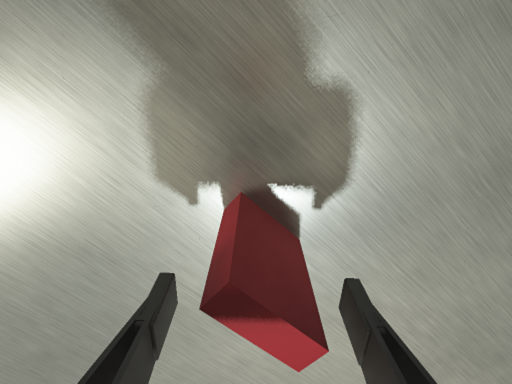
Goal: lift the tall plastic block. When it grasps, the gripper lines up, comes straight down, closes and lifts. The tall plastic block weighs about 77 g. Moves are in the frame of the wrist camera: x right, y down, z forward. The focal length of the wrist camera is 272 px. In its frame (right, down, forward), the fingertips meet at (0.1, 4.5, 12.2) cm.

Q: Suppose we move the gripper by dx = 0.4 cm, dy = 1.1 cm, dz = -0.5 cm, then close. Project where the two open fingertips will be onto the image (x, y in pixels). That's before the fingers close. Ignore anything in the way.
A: (182, 316) and (353, 321)

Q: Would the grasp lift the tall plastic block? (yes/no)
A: yes
